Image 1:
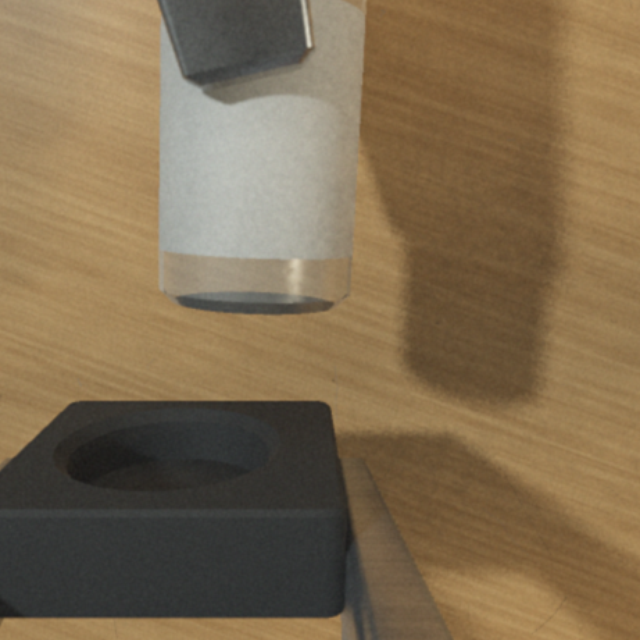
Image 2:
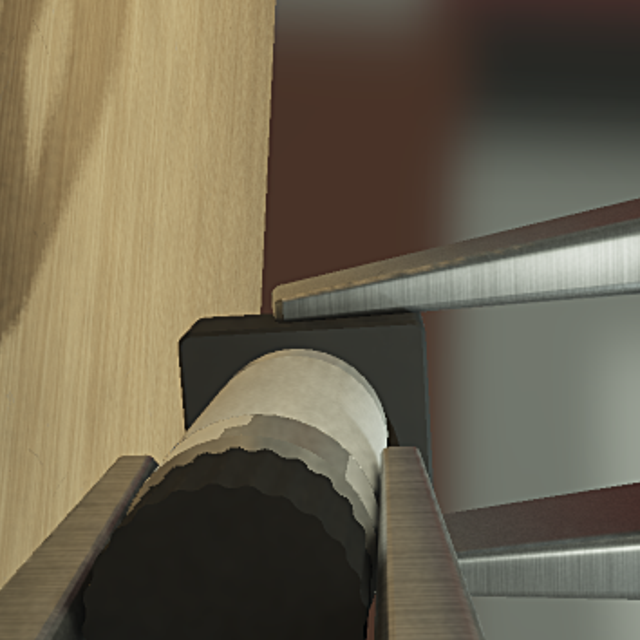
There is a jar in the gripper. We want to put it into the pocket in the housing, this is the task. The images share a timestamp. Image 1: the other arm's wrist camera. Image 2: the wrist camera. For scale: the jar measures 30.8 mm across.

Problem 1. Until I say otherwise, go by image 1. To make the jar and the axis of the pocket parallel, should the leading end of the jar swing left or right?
right
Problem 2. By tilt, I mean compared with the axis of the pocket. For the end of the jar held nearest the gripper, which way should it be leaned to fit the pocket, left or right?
left
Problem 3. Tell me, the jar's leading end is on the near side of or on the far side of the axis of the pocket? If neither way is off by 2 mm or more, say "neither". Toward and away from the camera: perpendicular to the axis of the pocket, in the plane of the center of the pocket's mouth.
near side
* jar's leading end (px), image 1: [255, 301]
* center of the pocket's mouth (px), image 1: [170, 443]
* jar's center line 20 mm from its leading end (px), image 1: [259, 176]
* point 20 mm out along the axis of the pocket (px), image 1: [165, 328]
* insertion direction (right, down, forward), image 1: [0.00, 0.98, 0.19]
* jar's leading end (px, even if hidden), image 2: [300, 432]
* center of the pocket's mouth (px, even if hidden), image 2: [308, 463]
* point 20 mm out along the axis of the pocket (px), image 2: [300, 503]
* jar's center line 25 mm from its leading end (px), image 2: [280, 481]
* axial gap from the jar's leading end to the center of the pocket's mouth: 24.8 mm
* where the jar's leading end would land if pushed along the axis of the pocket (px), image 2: [310, 392]
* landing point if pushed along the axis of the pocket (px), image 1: [256, 446]
